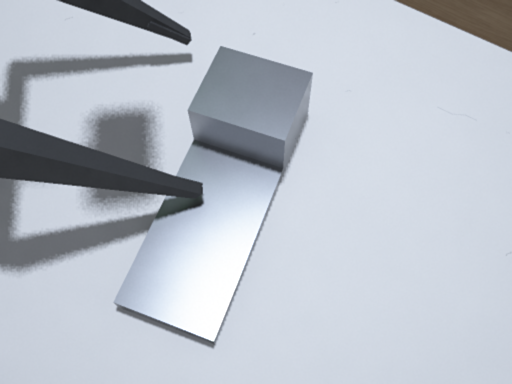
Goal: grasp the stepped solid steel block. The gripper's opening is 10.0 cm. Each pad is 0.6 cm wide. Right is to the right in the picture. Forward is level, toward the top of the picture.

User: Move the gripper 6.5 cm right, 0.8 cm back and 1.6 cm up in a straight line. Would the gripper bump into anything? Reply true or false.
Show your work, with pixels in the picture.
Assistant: Path of the gripper's tip: (194, 109) to (307, 104)
Height above the table: 1.8 cm to 3.4 cm
Nothing is in the way.
Answer: false
